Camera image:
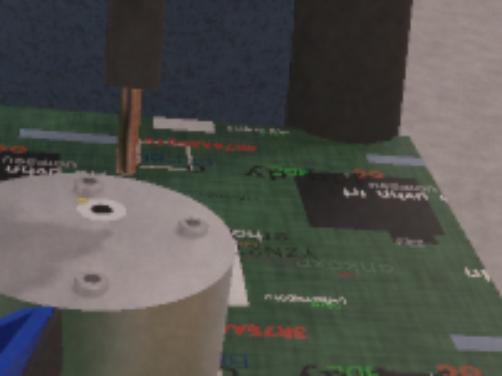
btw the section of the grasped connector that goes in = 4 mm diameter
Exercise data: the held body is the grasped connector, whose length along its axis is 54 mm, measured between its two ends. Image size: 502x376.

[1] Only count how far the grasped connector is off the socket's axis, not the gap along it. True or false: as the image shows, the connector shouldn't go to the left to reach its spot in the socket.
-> False

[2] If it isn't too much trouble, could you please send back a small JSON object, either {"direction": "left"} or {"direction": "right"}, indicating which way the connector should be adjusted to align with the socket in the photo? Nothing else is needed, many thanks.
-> {"direction": "left"}

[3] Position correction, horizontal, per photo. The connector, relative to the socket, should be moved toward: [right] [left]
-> Left

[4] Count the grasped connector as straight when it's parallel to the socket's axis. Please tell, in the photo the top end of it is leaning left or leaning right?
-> left

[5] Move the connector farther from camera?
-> Yes

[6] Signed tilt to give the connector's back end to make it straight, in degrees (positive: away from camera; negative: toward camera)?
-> -9°

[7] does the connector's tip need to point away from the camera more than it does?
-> yes

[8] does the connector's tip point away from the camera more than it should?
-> no
